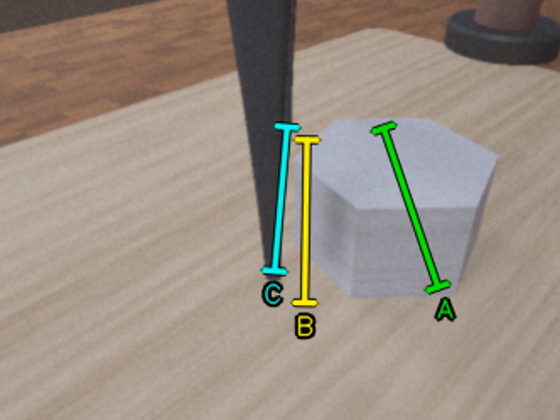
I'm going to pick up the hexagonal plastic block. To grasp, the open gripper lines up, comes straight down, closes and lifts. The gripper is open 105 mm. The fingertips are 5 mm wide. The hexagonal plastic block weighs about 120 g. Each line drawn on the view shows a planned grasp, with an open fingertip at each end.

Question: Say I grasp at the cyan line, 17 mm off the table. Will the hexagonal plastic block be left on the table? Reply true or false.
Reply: true
